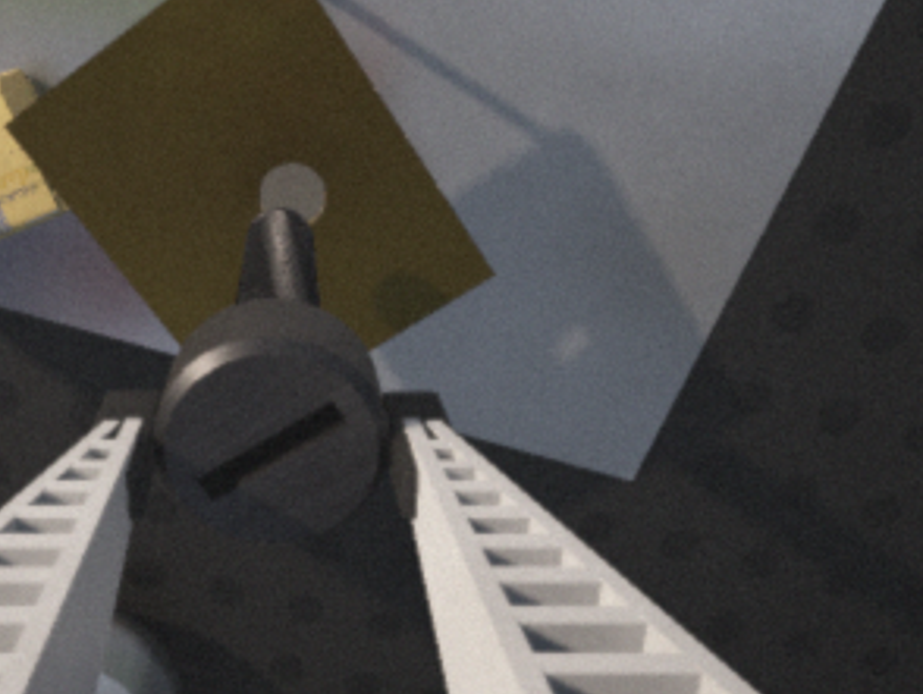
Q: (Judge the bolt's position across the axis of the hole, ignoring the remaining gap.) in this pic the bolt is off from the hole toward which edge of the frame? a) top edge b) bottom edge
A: b
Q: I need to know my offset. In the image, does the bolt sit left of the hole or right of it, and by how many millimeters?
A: Left of it, 3 mm
